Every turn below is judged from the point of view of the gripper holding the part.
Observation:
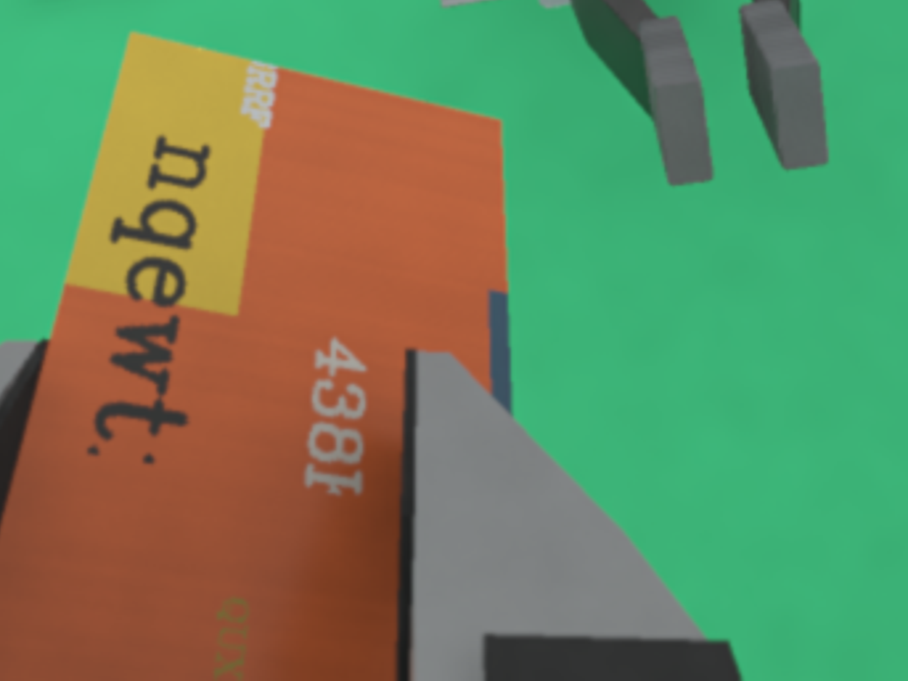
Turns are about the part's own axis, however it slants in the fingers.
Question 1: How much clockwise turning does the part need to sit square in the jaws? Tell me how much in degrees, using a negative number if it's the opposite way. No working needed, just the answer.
-18
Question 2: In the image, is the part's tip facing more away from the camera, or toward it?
Away
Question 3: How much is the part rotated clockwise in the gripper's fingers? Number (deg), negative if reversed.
18
